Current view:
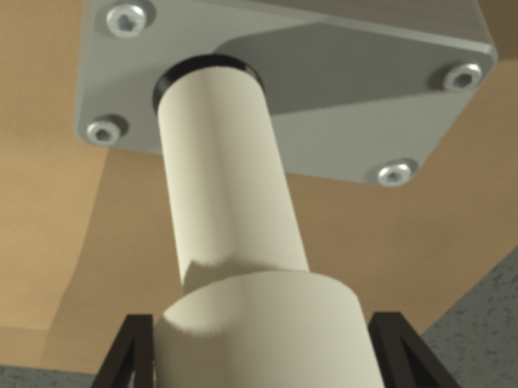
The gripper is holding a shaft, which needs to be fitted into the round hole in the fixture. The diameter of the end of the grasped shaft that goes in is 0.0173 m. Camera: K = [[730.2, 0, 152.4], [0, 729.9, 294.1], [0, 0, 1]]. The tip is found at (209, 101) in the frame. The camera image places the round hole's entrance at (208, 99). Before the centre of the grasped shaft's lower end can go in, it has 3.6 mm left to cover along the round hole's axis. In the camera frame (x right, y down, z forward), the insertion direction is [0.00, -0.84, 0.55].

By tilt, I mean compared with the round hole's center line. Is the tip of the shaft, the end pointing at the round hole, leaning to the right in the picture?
No
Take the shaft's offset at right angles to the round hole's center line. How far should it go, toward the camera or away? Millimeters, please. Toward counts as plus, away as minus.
-3 mm
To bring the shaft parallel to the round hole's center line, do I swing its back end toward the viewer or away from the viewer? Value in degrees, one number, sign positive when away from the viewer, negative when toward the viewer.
-1
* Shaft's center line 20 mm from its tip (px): (227, 194)
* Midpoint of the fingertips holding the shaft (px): (260, 324)
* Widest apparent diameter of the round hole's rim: 105 px
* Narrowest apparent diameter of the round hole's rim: 80 px
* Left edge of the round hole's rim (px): (156, 104)
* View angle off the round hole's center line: 42°
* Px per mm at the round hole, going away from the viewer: 4.5
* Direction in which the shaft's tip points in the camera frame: [-0.09, -0.83, 0.54]
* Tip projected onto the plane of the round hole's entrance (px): (208, 86)
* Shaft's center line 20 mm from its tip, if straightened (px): (215, 194)
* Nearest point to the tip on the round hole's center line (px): (209, 114)
